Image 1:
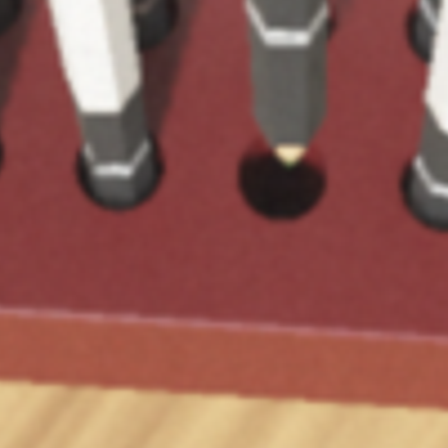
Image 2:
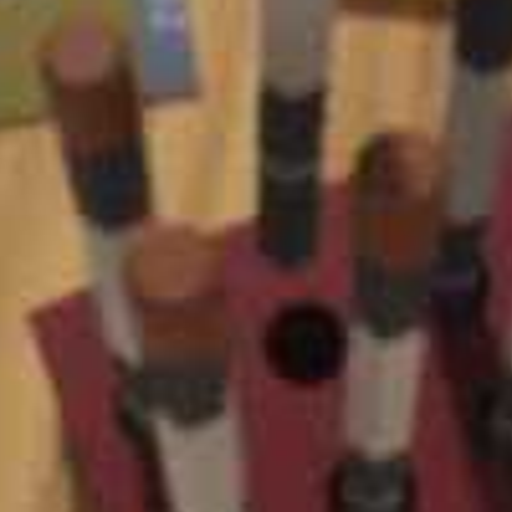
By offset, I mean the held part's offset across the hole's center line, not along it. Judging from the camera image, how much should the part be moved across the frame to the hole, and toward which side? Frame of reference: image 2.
2.1 mm toward the right

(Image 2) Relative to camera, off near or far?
Far
